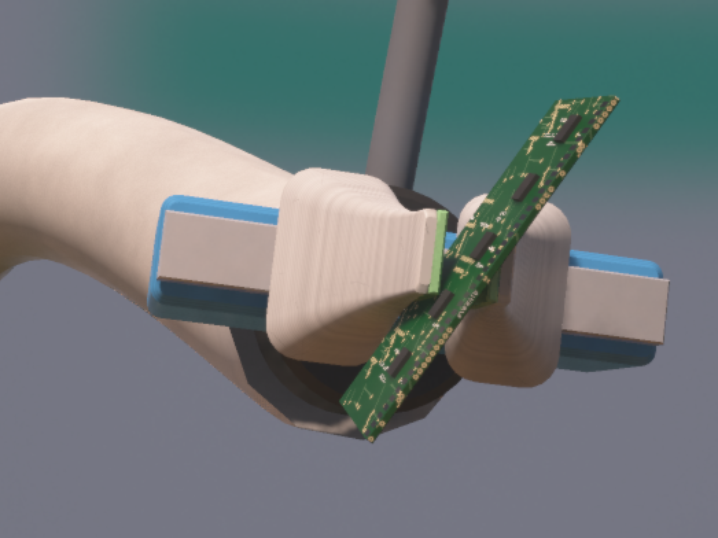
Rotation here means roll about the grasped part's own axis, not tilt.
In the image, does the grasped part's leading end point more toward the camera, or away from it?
toward

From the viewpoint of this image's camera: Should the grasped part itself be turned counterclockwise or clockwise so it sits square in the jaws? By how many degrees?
counterclockwise, 28 degrees

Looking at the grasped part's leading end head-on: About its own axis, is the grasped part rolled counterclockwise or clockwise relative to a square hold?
clockwise
